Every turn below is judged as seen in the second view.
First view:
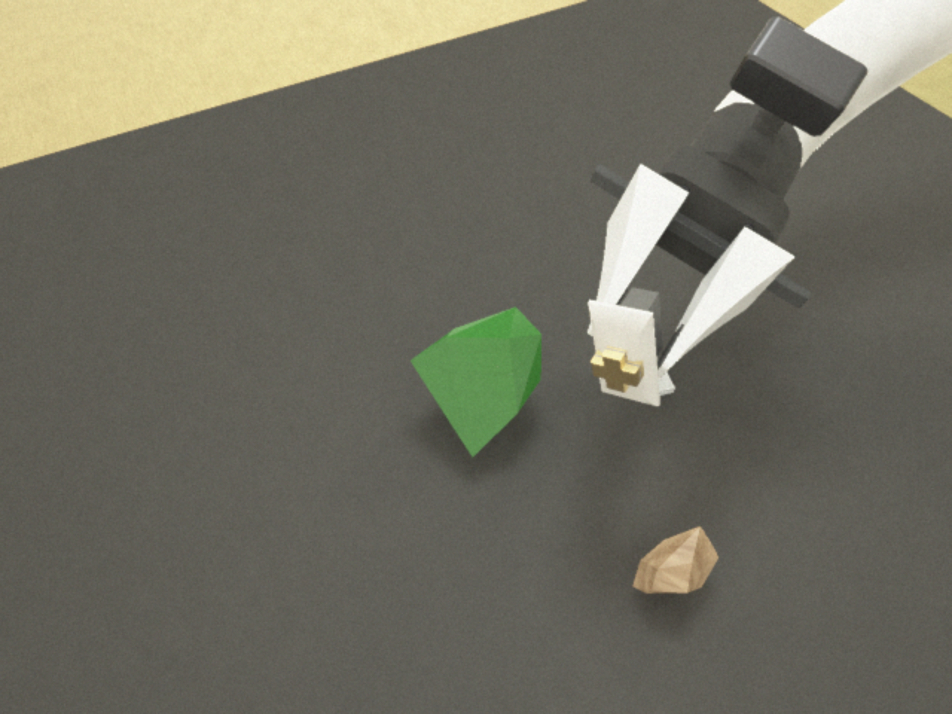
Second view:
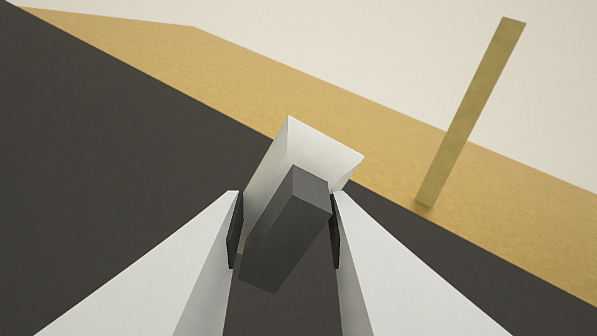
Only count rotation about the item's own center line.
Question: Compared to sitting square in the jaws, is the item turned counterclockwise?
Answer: No

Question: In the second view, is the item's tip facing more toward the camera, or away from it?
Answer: Away
